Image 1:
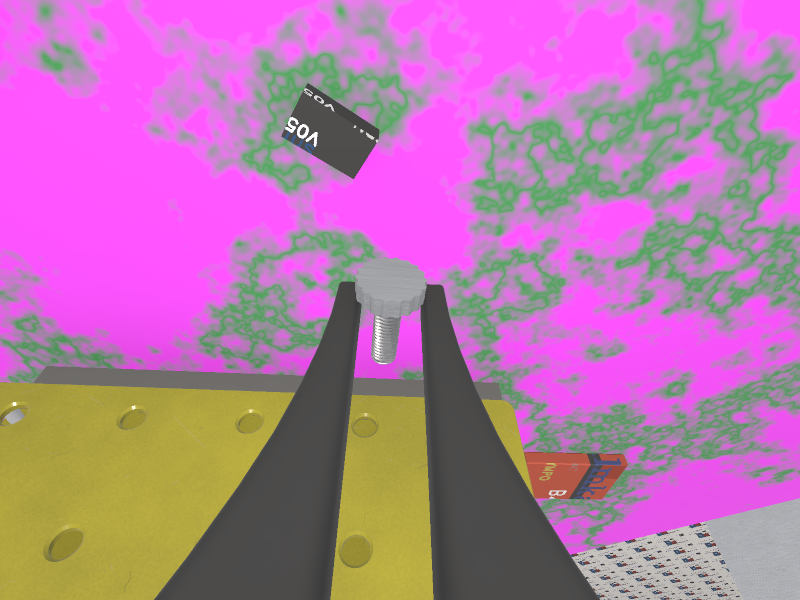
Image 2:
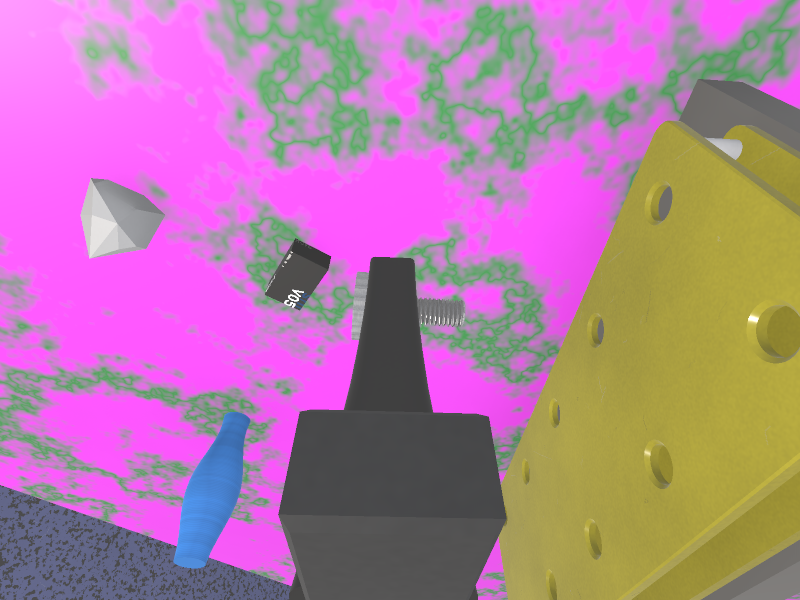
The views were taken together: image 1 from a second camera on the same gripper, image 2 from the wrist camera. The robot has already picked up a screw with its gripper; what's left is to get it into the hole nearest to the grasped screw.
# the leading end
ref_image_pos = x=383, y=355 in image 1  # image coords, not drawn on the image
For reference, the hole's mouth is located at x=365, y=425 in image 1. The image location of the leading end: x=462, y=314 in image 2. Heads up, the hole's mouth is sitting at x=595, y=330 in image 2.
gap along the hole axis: 41.1 mm
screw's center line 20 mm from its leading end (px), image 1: x=388, y=308
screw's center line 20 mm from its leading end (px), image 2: x=392, y=308
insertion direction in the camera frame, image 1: [-0.06, 0.76, 0.65]
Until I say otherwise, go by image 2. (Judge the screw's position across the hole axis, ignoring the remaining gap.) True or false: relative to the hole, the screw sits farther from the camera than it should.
False
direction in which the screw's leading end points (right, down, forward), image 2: [0.99, 0.08, 0.06]
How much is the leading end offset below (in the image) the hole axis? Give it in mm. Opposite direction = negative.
-3.0
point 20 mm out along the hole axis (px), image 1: x=365, y=392
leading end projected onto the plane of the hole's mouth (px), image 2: x=604, y=320
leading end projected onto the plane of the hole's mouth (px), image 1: x=380, y=429
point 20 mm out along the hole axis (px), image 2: x=529, y=327
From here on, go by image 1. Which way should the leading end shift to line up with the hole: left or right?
left
